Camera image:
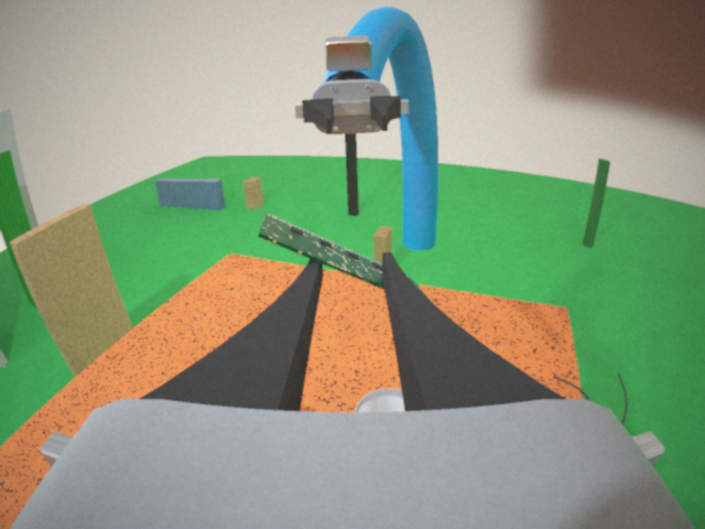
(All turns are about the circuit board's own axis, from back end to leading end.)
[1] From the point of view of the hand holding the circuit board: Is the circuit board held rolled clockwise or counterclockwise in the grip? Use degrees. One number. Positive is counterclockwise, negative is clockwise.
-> -27
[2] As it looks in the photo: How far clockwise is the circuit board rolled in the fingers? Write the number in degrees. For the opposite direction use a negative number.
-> 27
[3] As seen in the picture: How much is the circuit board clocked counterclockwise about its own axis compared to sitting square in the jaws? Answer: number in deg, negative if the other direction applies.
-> -27
